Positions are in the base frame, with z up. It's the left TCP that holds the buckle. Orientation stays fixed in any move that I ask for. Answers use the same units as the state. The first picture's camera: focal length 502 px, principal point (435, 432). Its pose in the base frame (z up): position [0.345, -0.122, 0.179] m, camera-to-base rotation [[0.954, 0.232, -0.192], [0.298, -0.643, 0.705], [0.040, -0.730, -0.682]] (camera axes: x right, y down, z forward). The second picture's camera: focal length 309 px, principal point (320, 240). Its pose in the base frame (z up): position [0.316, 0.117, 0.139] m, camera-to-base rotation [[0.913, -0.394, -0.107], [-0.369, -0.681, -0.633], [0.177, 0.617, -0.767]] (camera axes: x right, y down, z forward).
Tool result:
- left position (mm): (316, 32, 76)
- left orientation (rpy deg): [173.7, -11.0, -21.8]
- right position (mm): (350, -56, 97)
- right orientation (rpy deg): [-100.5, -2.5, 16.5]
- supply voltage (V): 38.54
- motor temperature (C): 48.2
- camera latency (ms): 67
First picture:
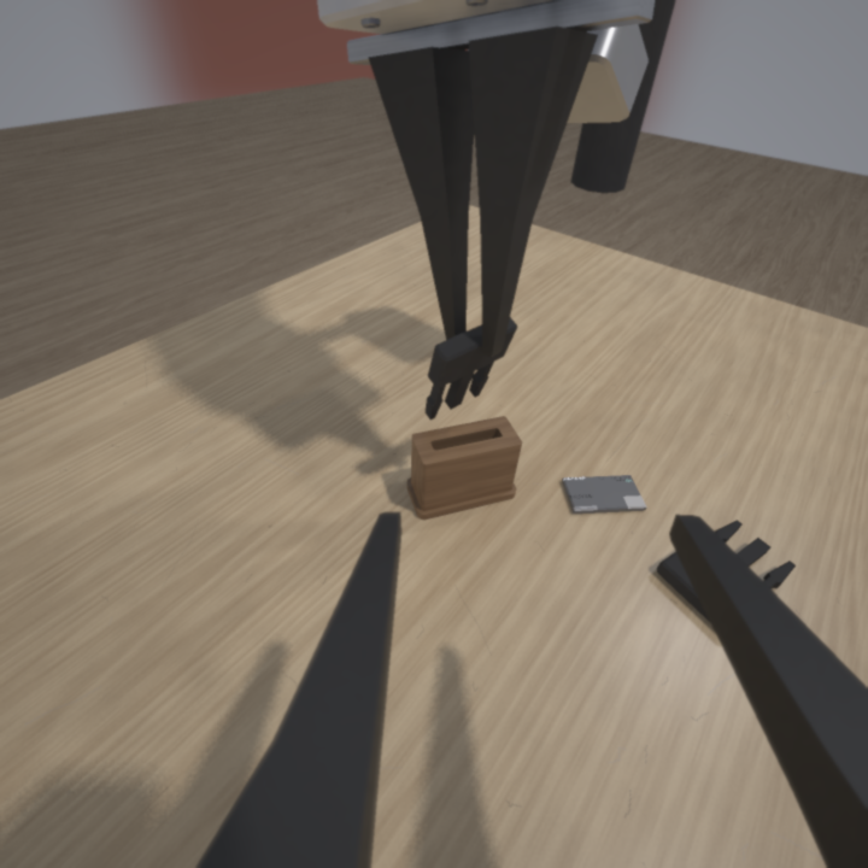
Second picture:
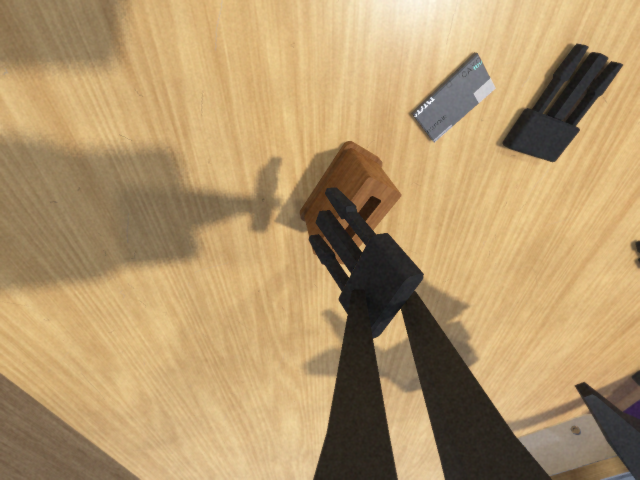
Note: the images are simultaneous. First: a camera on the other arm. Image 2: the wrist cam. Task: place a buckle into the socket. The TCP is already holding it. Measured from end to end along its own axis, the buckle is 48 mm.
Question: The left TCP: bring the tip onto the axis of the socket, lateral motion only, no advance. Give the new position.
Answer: (327, 17, 76)
